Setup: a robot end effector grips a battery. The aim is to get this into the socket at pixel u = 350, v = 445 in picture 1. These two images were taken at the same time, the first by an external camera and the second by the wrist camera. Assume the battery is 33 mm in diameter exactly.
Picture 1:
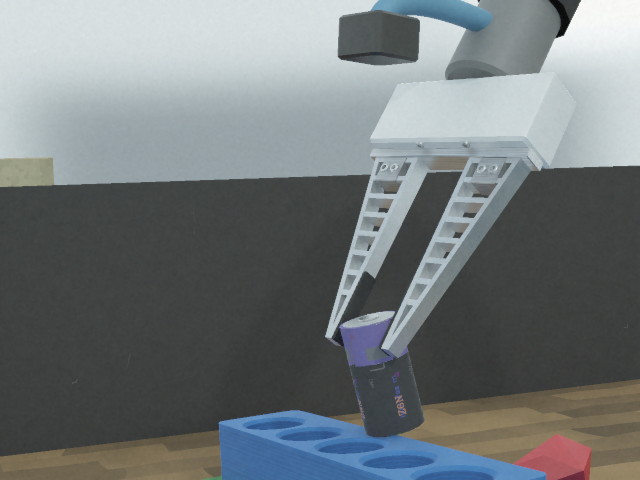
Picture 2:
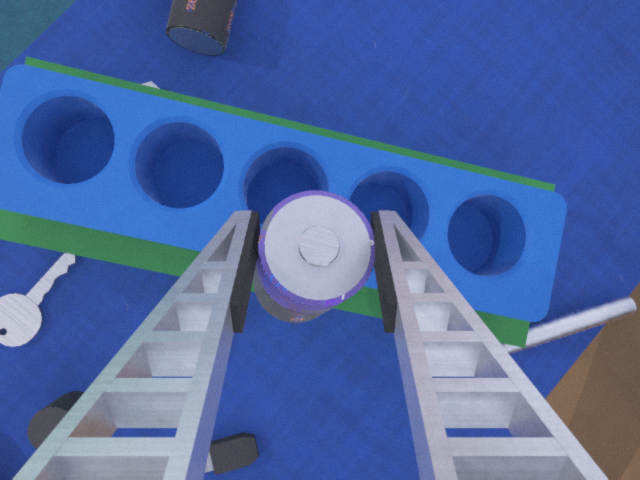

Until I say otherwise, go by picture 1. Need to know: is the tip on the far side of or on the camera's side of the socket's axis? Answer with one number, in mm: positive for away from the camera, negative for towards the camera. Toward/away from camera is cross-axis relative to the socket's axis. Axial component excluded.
+28.3
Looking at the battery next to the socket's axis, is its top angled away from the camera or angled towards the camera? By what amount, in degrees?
5.9° towards
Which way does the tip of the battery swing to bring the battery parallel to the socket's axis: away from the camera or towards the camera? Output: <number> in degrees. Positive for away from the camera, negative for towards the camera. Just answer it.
-5.9
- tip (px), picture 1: (395, 426)
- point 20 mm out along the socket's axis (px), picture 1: (348, 406)
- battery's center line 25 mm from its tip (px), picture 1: (384, 382)
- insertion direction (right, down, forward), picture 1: [0.06, 1.00, 0.00]
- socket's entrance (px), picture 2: (286, 188)
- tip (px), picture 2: (295, 280)
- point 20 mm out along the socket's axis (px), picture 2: (288, 180)
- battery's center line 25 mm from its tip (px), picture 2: (302, 269)
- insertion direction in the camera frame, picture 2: [-0.10, 0.04, 0.99]
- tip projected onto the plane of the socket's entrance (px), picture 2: (294, 280)
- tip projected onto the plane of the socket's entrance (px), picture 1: (395, 432)
